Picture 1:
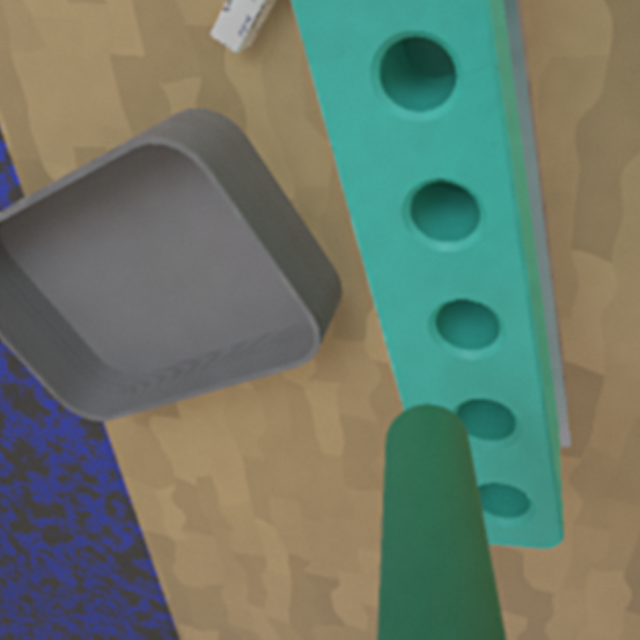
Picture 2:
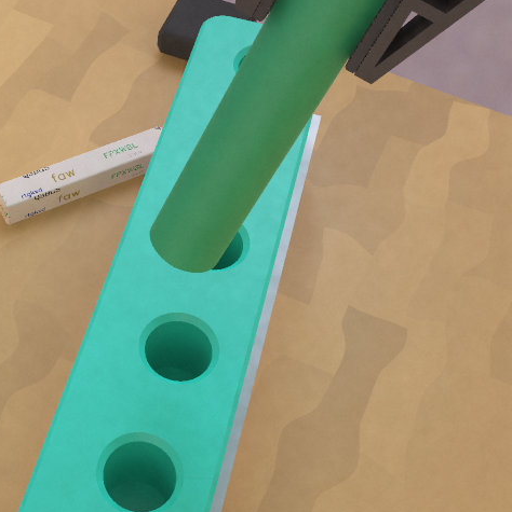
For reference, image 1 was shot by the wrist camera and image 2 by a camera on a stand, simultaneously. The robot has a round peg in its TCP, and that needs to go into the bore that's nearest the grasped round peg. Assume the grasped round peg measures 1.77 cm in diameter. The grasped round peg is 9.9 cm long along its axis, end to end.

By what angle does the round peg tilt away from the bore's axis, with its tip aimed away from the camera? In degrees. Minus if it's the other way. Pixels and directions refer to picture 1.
19
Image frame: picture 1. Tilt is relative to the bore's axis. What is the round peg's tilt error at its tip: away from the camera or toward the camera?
The tip is off by 19° away from the camera.
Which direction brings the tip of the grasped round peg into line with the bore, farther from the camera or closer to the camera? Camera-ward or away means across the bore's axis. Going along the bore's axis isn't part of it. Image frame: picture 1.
Farther
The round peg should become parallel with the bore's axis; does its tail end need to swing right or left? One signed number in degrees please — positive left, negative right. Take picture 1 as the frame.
10
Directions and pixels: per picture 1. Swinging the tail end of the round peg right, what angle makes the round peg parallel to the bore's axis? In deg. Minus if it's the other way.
-10
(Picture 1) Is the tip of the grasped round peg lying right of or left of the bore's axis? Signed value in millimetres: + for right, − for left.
-5
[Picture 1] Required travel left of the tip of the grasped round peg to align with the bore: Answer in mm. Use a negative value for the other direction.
-5
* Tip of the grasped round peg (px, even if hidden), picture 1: [426, 439]
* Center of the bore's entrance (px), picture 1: [466, 329]
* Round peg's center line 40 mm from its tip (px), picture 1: [440, 624]
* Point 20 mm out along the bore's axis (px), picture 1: [458, 387]
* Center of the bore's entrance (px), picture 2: [179, 347]
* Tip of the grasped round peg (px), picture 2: [182, 247]
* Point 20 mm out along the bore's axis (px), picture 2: [185, 309]
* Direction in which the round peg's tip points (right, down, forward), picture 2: [-0.32, 0.69, 0.65]
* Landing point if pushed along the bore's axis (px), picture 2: [171, 327]
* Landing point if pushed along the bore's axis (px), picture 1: [450, 315]
